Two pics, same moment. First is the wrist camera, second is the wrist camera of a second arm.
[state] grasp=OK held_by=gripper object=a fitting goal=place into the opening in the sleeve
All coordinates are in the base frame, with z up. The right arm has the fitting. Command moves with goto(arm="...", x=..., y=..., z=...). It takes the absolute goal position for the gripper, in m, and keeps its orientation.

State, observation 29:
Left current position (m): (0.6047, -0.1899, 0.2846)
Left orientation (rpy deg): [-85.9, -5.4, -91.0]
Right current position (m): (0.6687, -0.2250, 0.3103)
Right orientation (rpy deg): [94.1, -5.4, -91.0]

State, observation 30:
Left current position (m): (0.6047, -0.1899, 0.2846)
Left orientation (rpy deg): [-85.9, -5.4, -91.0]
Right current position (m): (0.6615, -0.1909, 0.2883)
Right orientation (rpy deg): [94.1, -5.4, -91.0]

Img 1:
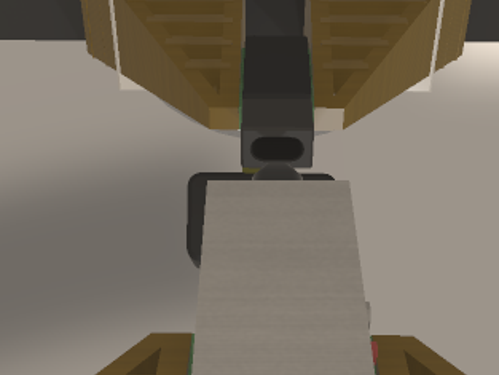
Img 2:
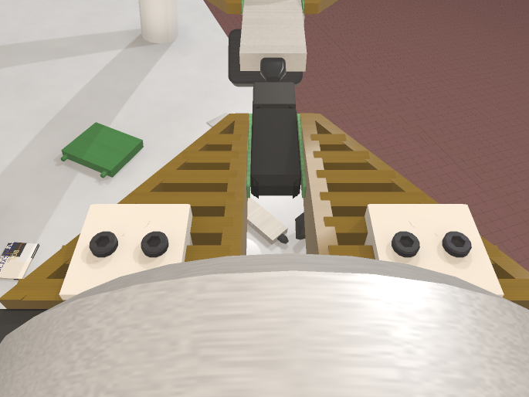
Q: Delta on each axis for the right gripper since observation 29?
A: (-0.0072, 0.0341, -0.0220)
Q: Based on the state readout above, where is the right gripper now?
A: (0.6615, -0.1909, 0.2883)
